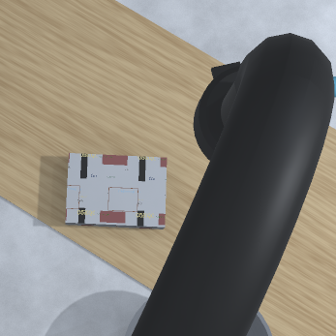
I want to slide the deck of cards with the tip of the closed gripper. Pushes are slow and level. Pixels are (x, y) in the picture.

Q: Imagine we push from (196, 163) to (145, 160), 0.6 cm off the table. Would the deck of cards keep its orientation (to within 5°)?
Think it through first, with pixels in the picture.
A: In the picture, it goes mostly left.
The center of mass is at (116, 191).
The push's line passes above the center of mass.
Pushing left, above the center of mass, turns it counterclockwise.
Answer: No
